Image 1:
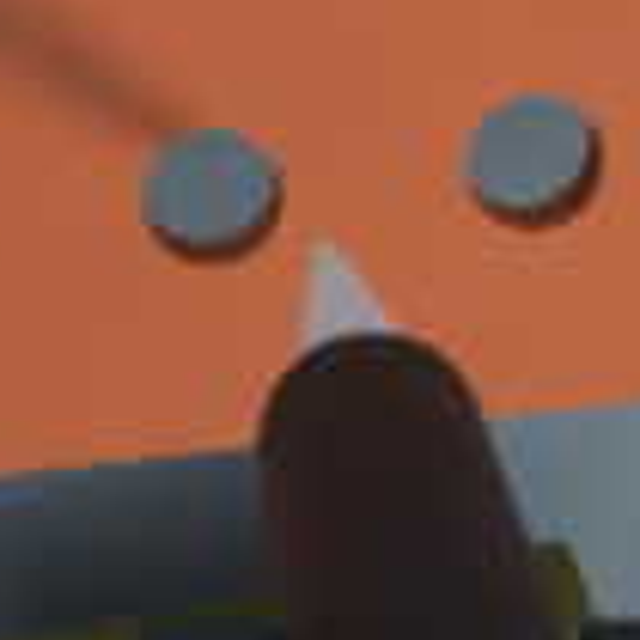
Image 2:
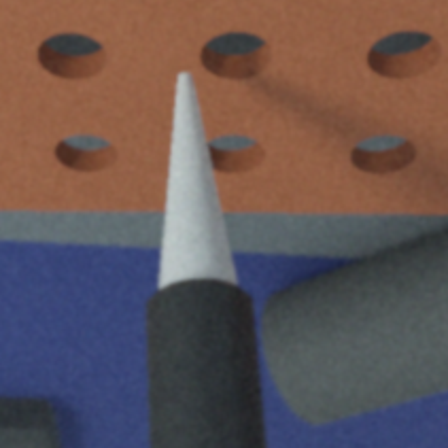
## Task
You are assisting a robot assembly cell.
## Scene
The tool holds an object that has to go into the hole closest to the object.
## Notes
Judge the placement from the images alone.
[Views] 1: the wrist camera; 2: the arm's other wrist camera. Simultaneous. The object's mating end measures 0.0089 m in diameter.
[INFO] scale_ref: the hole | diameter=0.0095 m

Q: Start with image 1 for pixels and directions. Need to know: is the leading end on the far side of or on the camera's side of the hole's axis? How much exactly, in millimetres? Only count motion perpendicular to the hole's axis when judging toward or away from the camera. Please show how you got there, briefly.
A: Image 1: leading end at (325, 255), hole at (212, 197)
Image 2: leading end at (185, 77), hole at (236, 56)
Let g be the gap along the axis, d the offset away from image 1's camera, and s the offset to the right in image 1
s ≈ 6.0 mm
In image 1 it looks 5.3 mm out along the axis: 0.38 g + 0.92 d - 0.04 s = 5.3
In image 2 it looks 2.5 mm out along the axis: 0.75 g - 0.66 d + 0.1 s = 2.5
Solving: g = 5.7 mm, d = 3.6 mm
Answer: Far side, 3.6 mm
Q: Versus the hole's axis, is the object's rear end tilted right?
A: No
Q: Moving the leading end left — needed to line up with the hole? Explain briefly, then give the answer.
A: Leading end at (325, 255), hole at (212, 197)
Gap along the axis ≈ 5.7 mm
Pushed straight in, it lands at (313, 221)
Its miss has a component of 90.5 px right
Scale that way ≈ 14.99 px/mm
Offset = 90.5 / 14.99 = 6.0 mm
Answer: Yes
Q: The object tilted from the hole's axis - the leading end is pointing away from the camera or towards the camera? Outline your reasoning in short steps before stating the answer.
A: If it were straight, the object would be seen about 24° from end-on
It's seen about 18° from end-on
Its rear end leans 24 - 18 = 6° towards the camera, so its leading end points away from the camera
Answer: Away
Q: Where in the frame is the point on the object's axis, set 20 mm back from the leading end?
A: (353, 368)
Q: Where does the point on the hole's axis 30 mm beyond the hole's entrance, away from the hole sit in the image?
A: (264, 408)
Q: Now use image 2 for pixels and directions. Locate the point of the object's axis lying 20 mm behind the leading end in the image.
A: (193, 216)
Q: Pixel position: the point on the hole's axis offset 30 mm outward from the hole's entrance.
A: (242, 252)
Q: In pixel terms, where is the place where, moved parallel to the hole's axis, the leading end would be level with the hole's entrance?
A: (185, 44)
